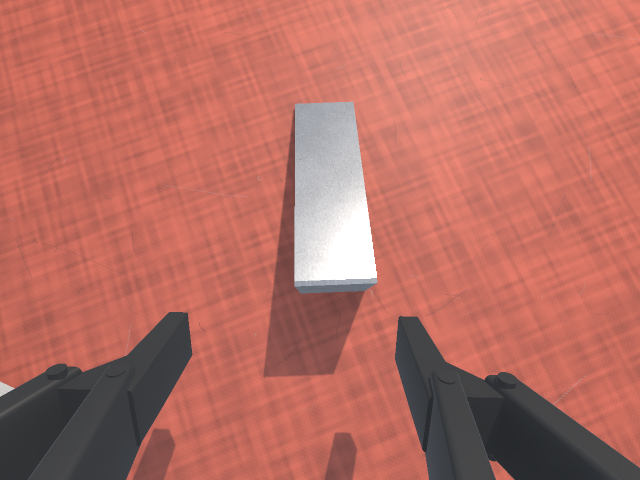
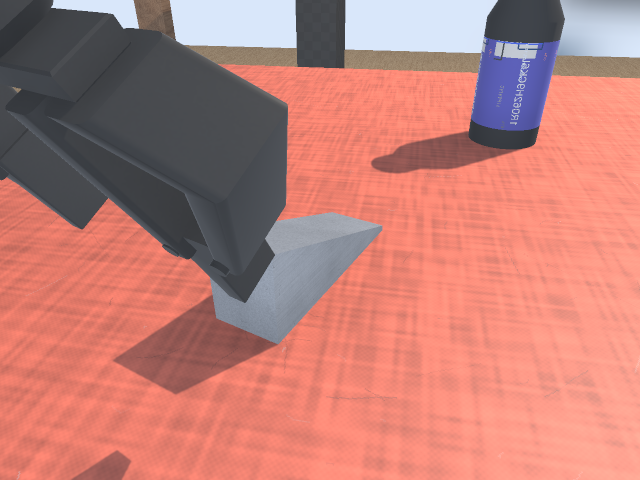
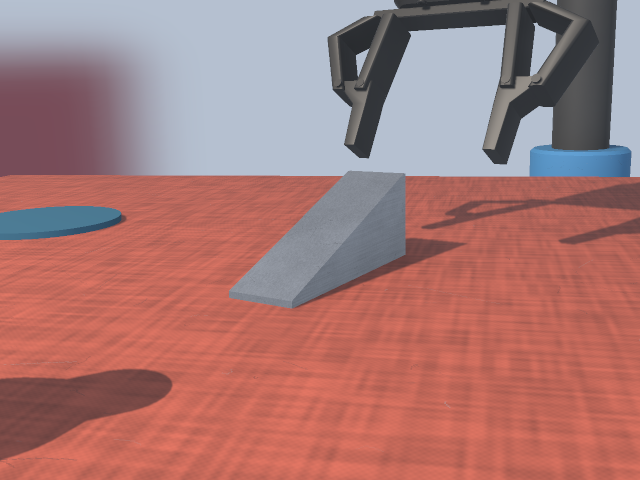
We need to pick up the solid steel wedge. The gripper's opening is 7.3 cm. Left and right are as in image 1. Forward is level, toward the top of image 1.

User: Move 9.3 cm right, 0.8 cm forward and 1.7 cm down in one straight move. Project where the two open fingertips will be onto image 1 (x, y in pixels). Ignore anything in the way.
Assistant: [436, 312] and [618, 316]

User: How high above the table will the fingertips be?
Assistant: 3.3 cm

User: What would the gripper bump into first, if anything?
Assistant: Nothing

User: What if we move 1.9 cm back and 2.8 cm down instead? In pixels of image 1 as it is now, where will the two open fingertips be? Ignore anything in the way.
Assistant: [210, 378] and [385, 382]

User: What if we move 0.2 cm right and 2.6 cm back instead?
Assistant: [190, 412] and [405, 416]

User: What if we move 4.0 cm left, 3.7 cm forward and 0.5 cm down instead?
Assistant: [98, 235] and [286, 239]

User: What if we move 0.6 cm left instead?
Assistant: [172, 334] and [378, 338]

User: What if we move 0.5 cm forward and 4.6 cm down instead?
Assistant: [224, 319] and [376, 321]
